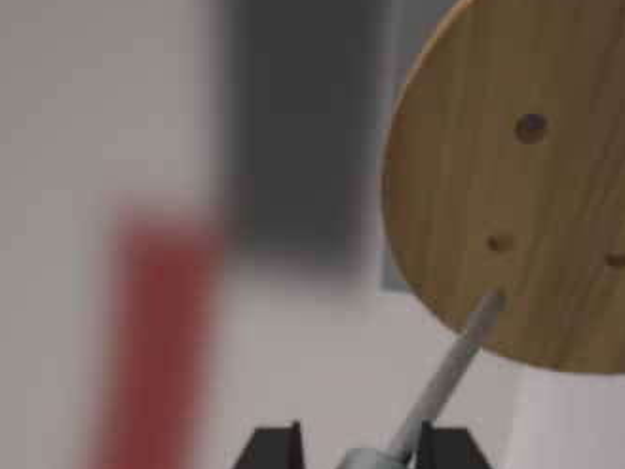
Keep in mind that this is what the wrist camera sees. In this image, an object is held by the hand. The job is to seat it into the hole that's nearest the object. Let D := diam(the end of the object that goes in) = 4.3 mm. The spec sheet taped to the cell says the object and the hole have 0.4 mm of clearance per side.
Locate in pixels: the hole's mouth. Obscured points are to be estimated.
(500, 242)

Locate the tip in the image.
(501, 290)

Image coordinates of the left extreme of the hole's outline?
(487, 241)

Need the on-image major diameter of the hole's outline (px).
27 px

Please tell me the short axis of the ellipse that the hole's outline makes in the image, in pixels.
22 px

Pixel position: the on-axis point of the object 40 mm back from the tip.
(397, 458)

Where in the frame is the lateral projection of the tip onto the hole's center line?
(495, 289)

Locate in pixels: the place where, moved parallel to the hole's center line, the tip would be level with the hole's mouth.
(506, 243)

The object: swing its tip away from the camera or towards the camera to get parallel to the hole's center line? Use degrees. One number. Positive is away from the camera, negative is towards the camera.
1

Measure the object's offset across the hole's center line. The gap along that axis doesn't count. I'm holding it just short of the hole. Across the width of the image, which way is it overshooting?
To the right.

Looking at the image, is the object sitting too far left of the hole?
No

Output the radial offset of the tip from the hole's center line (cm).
0.11 cm
